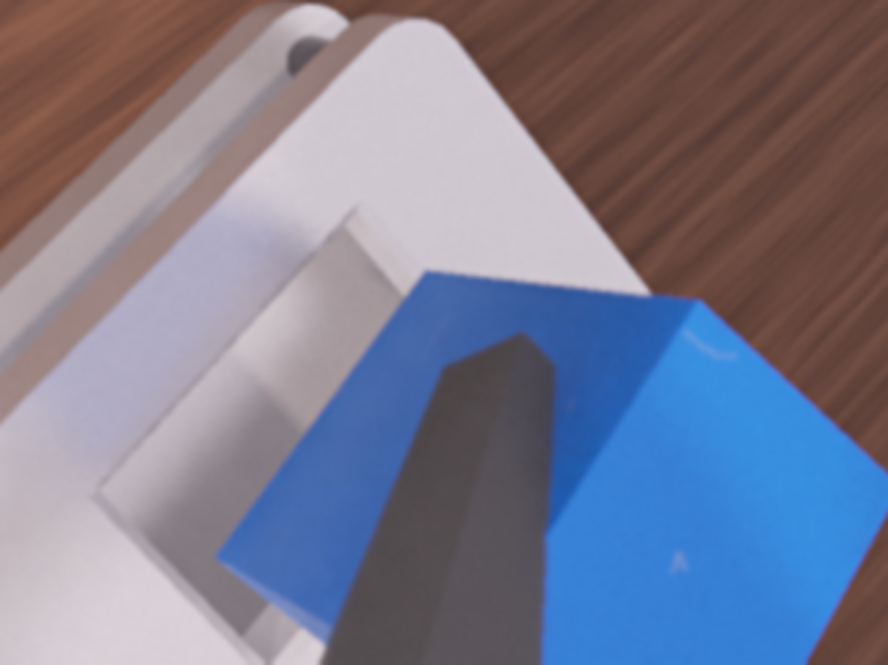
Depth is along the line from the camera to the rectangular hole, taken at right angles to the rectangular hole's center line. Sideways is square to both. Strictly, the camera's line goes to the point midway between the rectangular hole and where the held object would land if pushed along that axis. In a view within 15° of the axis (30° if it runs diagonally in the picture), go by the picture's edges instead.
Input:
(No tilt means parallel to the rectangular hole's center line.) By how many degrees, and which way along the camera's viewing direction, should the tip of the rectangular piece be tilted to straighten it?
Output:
10.4° toward the camera
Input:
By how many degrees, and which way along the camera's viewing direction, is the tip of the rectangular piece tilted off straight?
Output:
10.4° away from the camera
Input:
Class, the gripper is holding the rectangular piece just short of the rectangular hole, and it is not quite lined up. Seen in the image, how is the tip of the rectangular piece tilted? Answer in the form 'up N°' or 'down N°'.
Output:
down 2.7°
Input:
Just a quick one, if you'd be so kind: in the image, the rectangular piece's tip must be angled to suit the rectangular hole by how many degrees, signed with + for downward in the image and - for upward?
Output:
-2.7°
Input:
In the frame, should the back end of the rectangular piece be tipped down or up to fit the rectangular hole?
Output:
down
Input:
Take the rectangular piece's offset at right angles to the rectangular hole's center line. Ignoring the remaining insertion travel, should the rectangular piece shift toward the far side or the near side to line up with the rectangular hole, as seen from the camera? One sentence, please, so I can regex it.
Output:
It should shift toward the near side.
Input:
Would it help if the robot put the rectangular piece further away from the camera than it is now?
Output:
No
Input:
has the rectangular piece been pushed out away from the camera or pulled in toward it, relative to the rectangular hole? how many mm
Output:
pushed out away from the camera, 1.2 mm
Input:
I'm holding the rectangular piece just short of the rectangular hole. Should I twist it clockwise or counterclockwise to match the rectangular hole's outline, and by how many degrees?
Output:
Clockwise, 5.6 degrees.
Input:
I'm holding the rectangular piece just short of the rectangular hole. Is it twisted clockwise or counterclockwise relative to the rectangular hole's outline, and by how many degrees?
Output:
Counterclockwise, 5.6 degrees.
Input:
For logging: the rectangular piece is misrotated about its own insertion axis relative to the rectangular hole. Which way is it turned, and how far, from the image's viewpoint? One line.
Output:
counterclockwise 5.6 degrees
